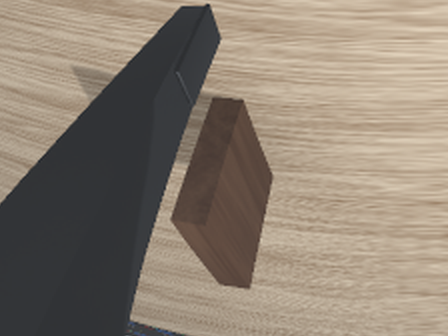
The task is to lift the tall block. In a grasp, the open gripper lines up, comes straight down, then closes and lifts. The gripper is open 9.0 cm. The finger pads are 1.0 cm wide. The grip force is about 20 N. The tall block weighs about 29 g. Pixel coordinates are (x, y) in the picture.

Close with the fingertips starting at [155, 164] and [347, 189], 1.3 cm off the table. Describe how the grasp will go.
It's held firmly, and lifts cleanly.
